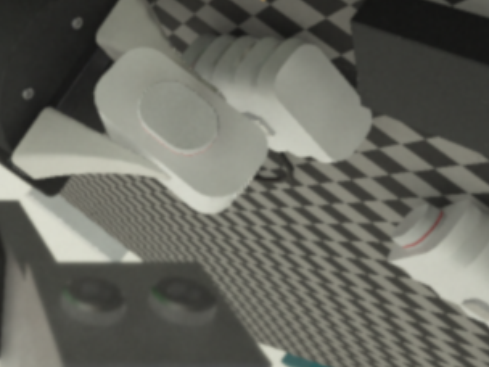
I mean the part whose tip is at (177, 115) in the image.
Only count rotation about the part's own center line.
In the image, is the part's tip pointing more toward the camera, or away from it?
Toward
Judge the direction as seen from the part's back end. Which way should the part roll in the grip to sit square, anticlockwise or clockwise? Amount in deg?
8° clockwise
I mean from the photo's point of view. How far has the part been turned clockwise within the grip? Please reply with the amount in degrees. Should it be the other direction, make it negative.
8
